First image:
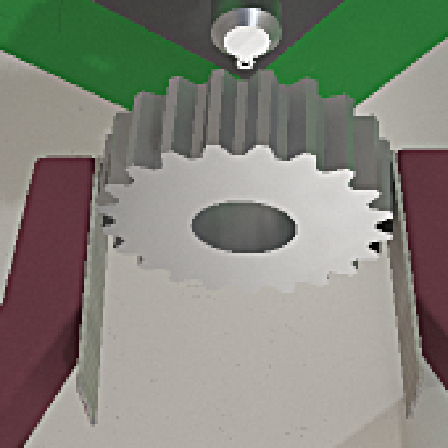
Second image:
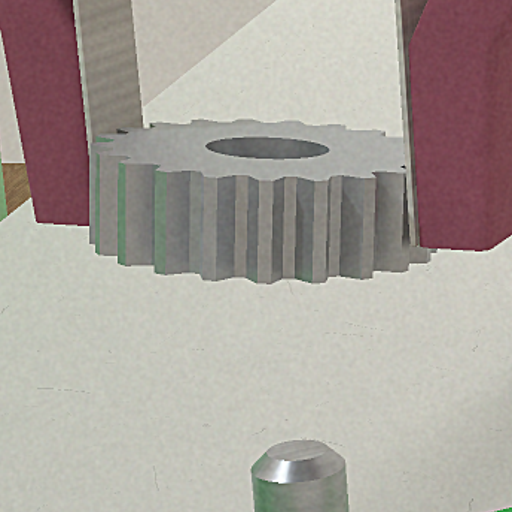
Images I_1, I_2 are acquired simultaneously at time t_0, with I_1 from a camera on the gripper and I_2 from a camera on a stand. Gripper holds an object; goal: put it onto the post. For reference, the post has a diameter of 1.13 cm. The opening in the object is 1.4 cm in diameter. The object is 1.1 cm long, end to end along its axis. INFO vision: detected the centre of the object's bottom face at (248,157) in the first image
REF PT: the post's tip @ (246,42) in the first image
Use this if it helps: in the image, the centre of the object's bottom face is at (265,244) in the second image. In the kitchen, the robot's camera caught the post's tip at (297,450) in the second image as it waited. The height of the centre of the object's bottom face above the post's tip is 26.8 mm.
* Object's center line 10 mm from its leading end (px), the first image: (244,220)
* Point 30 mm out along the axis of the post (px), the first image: (250,194)
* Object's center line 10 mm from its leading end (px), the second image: (267,159)
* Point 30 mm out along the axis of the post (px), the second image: (278,208)
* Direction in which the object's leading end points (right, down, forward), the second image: [-0.07, 0.97, 0.23]
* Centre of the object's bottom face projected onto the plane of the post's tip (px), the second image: (283,462)
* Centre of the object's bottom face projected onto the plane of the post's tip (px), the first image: (244,23)
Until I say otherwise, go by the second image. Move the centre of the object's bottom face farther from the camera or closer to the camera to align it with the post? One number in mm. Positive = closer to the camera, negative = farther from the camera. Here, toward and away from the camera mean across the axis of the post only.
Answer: -3.8
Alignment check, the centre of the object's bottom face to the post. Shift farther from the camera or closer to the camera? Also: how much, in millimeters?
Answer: 3.8 mm farther
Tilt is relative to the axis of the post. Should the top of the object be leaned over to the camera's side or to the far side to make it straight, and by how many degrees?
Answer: To the camera's side, 2 degrees.
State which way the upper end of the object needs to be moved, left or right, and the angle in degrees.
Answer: Left, 6 degrees
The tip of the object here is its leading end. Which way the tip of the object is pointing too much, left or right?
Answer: It points too much to the left.
